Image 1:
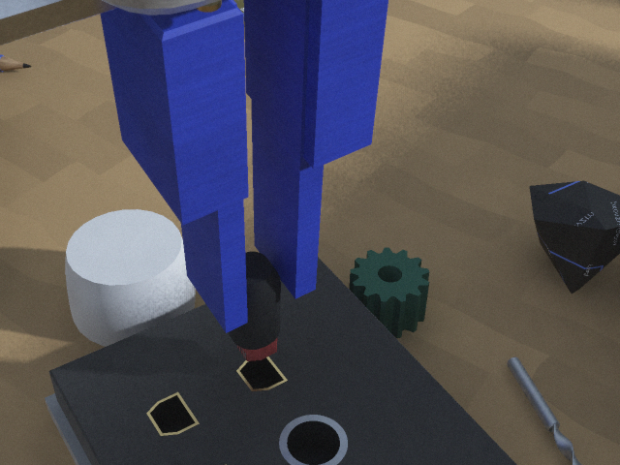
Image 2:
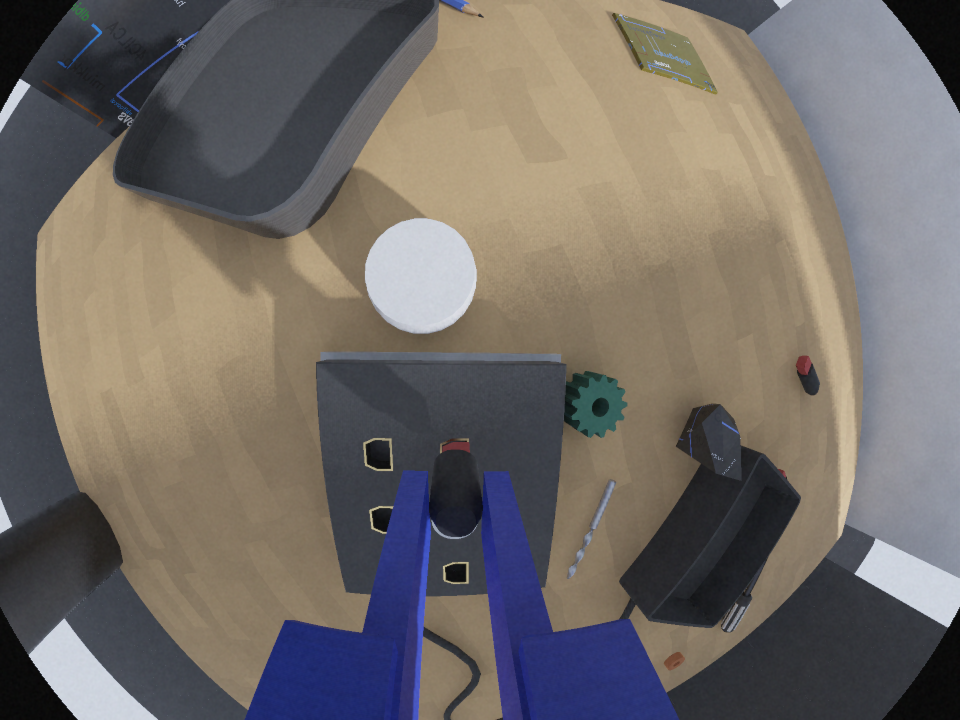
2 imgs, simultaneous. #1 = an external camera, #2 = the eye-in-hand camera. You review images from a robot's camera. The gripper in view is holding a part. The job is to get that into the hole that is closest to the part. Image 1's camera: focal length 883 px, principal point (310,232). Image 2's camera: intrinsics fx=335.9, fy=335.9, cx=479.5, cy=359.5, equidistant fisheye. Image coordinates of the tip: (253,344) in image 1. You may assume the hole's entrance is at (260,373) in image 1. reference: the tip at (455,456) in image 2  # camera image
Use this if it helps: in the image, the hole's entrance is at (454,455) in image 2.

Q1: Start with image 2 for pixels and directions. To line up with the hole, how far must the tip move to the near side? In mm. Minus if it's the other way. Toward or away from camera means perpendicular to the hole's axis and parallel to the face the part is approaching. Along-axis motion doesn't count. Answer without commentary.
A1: -3.4
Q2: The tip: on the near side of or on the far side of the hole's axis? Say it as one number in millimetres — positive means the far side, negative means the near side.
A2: -3.4
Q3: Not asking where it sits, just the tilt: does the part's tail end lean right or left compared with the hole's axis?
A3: Left
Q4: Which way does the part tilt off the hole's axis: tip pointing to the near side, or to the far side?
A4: Near side
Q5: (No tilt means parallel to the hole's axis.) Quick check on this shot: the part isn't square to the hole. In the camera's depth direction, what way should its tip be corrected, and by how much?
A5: Away from the camera, 7.3°
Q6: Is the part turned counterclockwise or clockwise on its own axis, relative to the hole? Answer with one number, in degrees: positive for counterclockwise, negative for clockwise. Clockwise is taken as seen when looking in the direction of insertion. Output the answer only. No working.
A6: 0.0
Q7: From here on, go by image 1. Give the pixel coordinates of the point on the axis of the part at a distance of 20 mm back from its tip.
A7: (252,308)
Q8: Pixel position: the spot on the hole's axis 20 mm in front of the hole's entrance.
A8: (258,331)
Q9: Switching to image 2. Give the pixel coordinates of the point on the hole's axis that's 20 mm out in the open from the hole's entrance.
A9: (457,474)
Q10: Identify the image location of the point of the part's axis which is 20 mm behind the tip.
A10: (455,484)
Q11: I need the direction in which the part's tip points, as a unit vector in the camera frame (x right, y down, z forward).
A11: [-0.06, -0.21, 0.98]
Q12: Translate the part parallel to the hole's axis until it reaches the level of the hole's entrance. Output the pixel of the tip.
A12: (454,447)
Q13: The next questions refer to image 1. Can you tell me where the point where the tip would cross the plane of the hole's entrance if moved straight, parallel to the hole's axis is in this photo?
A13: (254,366)
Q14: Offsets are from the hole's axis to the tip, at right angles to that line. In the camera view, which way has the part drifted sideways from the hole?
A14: To the left
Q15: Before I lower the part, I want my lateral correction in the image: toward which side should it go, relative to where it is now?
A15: The right.
